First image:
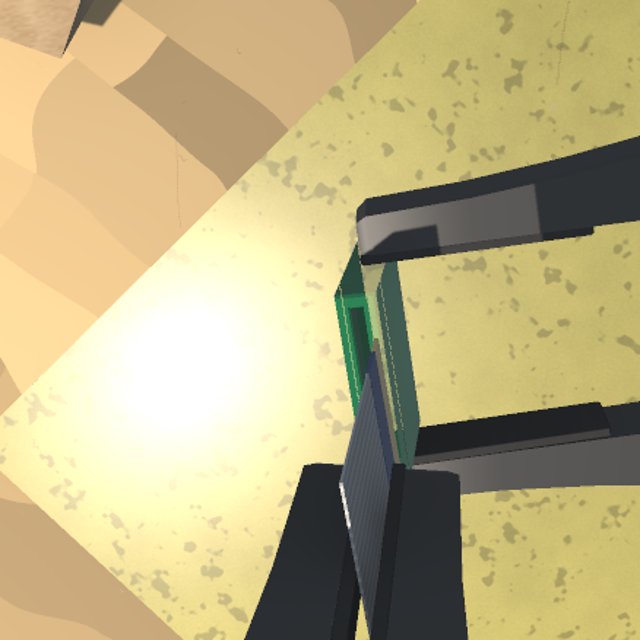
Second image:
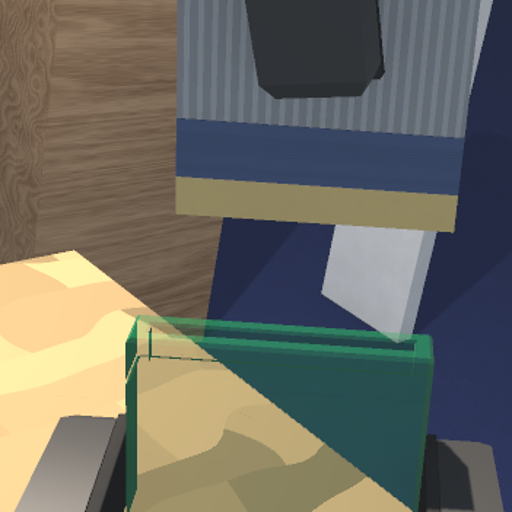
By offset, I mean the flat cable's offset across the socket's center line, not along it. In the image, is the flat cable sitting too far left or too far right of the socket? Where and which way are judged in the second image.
Right
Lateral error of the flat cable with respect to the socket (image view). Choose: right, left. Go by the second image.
Right
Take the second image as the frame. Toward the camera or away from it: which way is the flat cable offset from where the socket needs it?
Toward
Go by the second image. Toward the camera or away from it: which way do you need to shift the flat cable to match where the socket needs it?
Away
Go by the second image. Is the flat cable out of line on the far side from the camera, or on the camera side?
On the camera side, 5.5 mm.
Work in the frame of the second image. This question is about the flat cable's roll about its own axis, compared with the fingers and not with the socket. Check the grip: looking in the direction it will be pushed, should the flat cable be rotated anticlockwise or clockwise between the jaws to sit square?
It should be rotated clockwise between the jaws.
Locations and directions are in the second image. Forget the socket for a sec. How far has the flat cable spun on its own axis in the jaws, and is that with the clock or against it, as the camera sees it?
12 degrees against the clock
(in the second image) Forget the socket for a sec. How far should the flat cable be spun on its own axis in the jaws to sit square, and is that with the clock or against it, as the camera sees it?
12 degrees with the clock
